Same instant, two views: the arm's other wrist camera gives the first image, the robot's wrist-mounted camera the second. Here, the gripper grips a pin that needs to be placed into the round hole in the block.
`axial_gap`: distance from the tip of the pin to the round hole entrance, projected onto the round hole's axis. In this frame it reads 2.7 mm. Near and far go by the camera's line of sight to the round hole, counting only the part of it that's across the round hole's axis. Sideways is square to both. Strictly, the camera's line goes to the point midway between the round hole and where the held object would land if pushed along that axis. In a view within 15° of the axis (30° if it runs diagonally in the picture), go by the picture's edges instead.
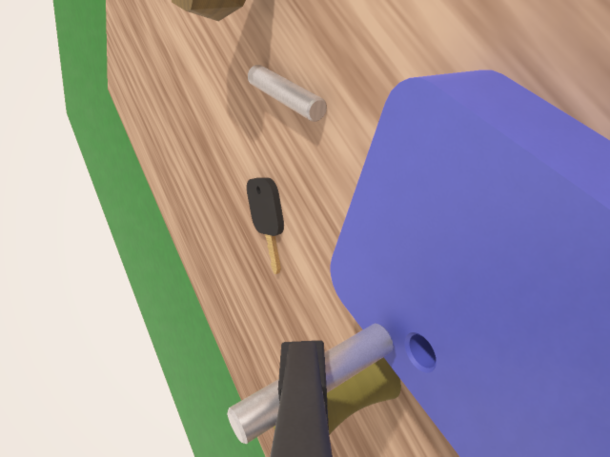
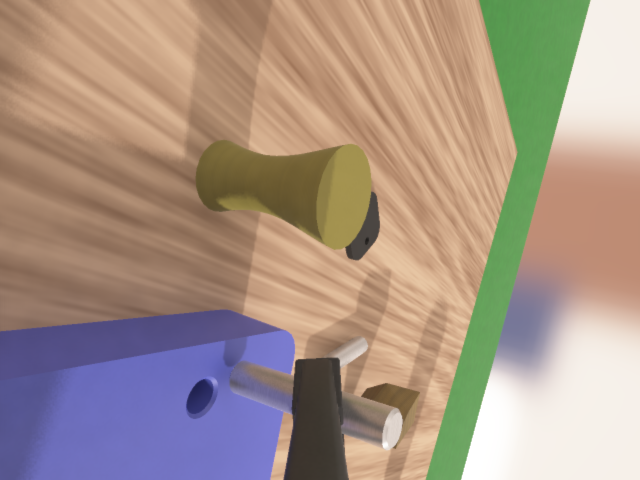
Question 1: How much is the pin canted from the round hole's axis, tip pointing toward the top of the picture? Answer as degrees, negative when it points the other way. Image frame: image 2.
-4
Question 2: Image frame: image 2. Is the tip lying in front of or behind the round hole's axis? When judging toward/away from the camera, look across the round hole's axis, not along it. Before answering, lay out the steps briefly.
Image 2: tip at (239, 376), round hole at (202, 397)
Image 1: tip at (383, 337), round hole at (419, 352)
Let g be the gap along the axis, d the offset away from image 2's camera, and s the offset downward in image 2
s ≈ -8.6 mm
In image 2 it looks 5.8 mm out along the axis: 0.79 g + 0.61 d + 0.03 s = 5.8
In image 1 it looks -7.9 mm across the axis (down is positive): -0.98 d + 0.18 s = -7.9
Solving: g = 2.7 mm, d = 6.5 mm
Final answer: Behind
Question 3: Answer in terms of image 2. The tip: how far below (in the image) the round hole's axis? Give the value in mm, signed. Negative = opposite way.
-8.6
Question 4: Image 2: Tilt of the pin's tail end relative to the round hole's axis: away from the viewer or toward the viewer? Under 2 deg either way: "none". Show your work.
Tip at (239, 376)
30 mm back along its center line: (333, 408)
If it were straight, that would be at (334, 420)
The difference has a component of 4.7 px toward the viewer
At about 1.77 px/mm, that's 4.7 / 1.77 = 2.7 mm
Its tail end leans asin(2.7 / 30) = 5° that way, so its tip points away from the viewer
Final answer: Toward
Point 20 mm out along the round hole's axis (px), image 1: (360, 384)
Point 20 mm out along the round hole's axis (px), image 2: (263, 429)
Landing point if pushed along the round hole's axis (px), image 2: (231, 372)
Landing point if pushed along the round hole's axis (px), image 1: (390, 333)
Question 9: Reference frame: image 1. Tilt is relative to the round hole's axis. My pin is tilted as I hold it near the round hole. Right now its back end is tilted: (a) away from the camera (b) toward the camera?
a
